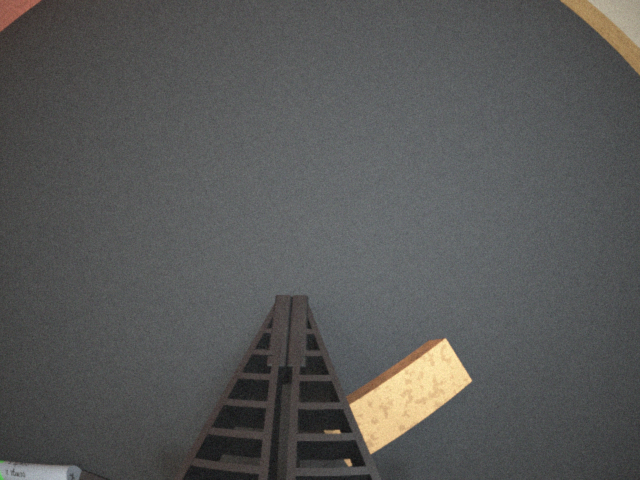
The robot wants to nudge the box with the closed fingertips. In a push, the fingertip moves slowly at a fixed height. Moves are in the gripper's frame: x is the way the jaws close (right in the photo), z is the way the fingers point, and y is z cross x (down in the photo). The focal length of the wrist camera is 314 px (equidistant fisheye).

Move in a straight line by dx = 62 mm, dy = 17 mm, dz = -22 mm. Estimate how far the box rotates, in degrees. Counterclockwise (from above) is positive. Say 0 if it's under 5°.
-32

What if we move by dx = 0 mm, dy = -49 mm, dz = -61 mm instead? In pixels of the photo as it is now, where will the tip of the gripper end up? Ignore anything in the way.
(263, 339)

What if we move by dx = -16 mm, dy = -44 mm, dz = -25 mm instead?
(226, 254)

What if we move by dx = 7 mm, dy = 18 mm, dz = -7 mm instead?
(310, 343)
